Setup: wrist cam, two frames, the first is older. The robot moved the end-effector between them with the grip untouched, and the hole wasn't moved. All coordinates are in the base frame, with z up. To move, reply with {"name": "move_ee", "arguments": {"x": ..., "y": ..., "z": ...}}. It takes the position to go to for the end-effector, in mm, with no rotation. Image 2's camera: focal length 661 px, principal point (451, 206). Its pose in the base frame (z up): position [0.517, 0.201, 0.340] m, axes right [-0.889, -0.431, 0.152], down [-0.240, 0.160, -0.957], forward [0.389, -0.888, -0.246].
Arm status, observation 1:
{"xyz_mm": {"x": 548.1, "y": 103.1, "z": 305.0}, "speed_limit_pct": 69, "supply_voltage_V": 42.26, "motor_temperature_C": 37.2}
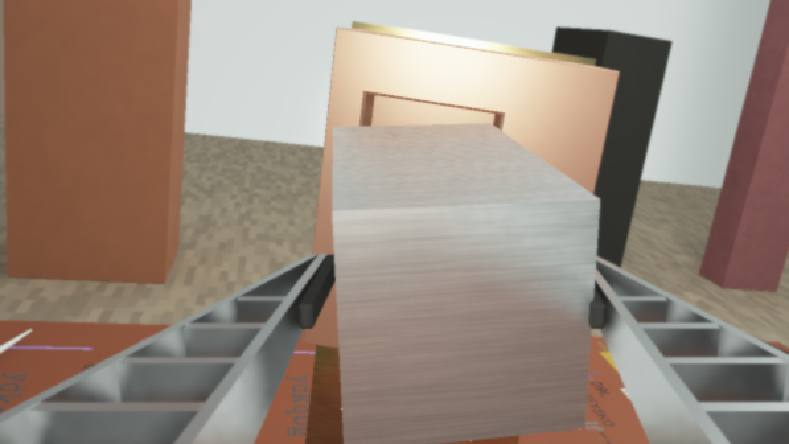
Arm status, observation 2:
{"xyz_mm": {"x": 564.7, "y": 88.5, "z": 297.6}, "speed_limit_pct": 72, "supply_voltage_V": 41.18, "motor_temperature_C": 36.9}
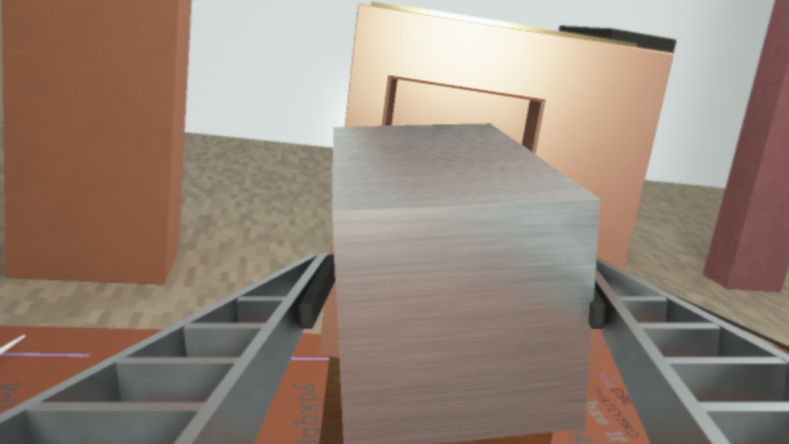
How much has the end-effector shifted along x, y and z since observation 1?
{"x": 16.6, "y": -14.6, "z": -7.4}
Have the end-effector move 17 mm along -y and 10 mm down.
{"name": "move_ee", "arguments": {"x": 564.7, "y": 71.5, "z": 287.6}}
